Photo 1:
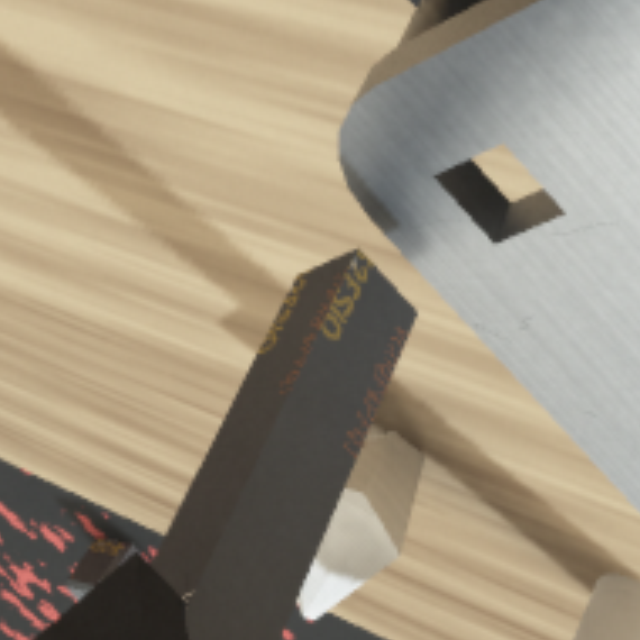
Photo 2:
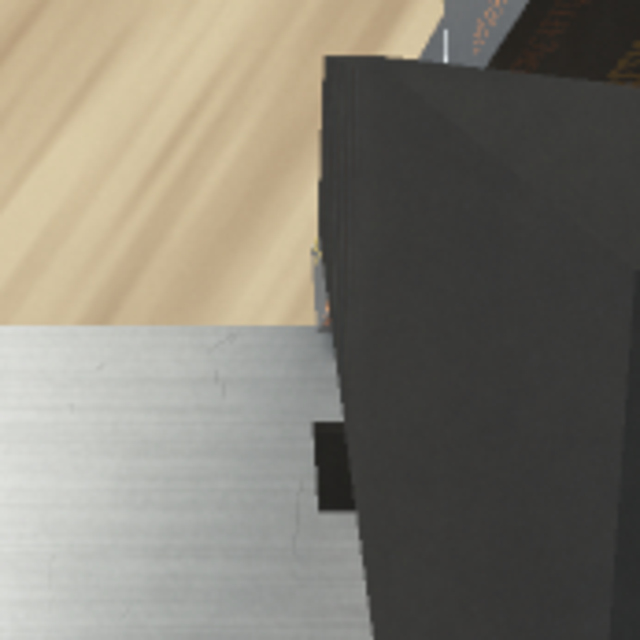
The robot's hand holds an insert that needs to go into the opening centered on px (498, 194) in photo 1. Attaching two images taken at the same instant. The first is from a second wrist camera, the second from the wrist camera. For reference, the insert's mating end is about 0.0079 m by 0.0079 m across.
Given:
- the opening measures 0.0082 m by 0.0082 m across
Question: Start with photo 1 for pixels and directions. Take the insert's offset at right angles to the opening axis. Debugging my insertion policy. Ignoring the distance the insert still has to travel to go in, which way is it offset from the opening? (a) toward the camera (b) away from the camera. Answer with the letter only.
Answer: b

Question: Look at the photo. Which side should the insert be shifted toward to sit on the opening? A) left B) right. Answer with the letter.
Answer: B
